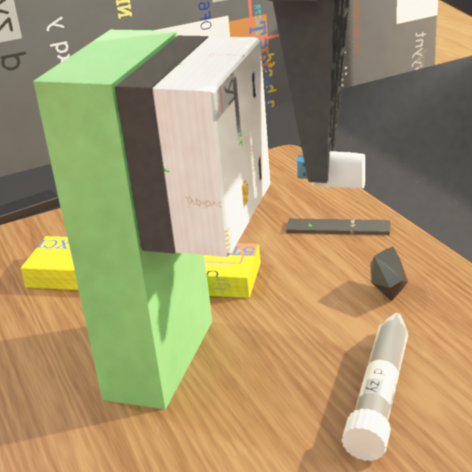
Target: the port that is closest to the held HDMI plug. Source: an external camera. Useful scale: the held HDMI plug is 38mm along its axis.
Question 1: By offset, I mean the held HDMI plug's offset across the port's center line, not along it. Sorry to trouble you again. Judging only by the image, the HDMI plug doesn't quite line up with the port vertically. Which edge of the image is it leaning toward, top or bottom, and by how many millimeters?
Top, 2.3 mm

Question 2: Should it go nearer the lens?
Yes

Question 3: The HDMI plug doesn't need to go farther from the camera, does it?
No, it doesn't.

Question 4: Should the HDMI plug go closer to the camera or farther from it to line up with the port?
Closer
